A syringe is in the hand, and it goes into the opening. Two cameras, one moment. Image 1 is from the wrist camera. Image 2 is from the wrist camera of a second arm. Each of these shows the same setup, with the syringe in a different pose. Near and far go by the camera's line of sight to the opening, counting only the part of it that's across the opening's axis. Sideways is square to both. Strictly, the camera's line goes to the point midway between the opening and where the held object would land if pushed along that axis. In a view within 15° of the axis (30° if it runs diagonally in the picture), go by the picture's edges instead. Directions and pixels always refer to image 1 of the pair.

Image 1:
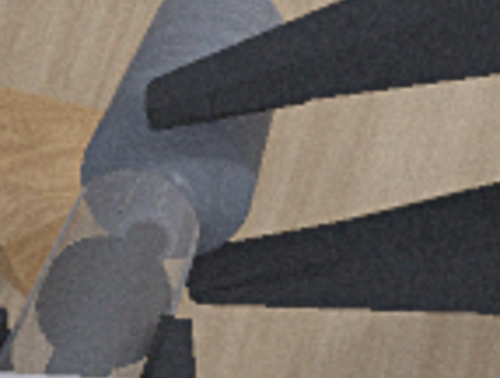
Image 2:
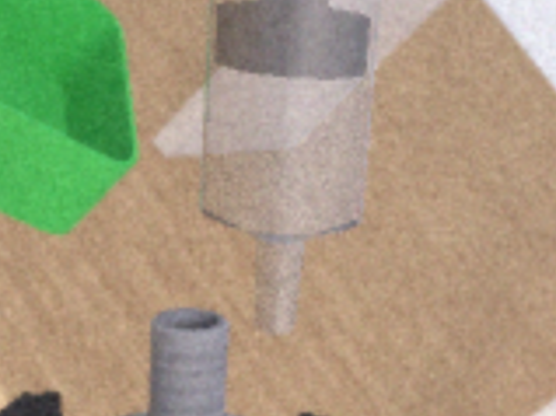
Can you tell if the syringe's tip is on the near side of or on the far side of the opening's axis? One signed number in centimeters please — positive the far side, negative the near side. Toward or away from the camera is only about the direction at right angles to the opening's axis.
-1.12
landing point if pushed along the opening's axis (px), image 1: (154, 178)
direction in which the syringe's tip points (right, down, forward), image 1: [0.04, -0.42, 0.90]

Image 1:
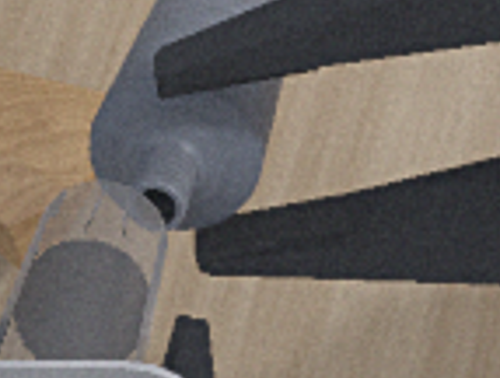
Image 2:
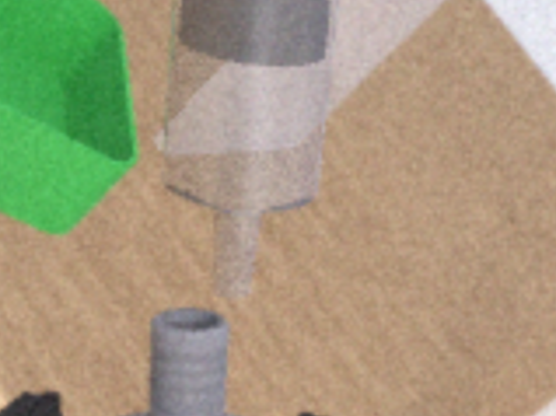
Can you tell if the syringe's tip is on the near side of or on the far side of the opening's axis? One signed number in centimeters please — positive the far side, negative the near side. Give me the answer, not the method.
-0.05
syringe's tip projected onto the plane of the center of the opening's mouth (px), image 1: (118, 191)
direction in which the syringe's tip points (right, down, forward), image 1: [-0.05, -0.37, 0.93]

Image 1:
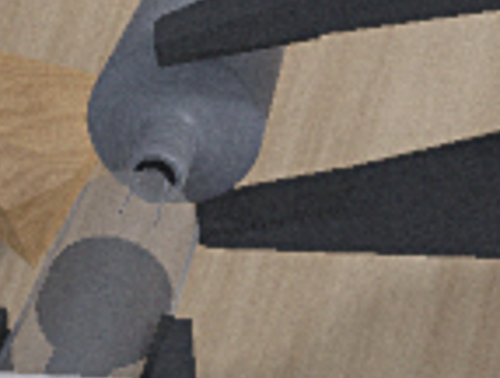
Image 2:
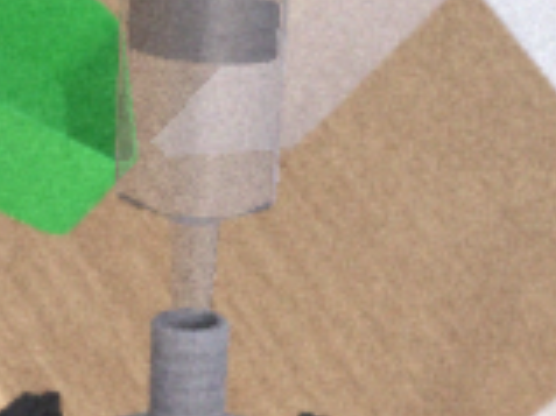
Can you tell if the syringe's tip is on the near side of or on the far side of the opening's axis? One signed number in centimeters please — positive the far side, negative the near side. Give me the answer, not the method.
0.00
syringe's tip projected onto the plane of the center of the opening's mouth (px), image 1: (154, 178)
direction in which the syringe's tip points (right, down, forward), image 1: [0.04, -0.42, 0.90]

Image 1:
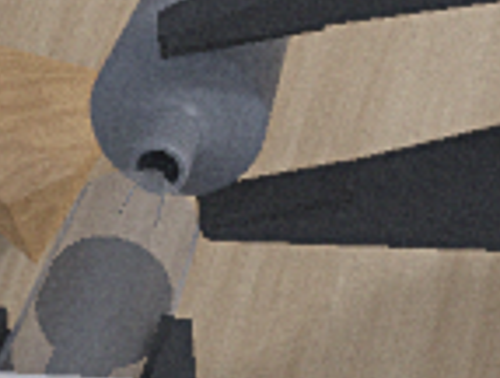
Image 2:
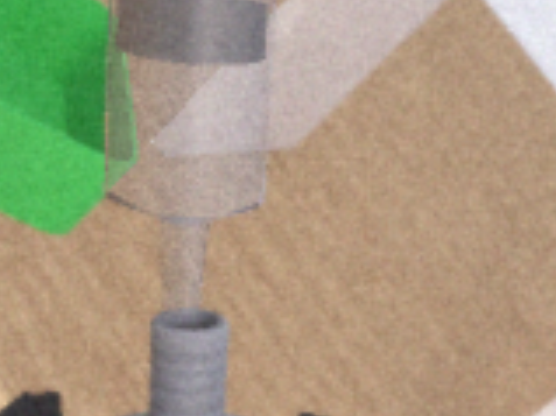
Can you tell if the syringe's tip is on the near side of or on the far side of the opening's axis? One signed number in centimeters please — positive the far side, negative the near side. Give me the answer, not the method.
0.18
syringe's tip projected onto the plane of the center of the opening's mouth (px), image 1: (153, 179)
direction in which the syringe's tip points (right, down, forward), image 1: [0.04, -0.42, 0.90]
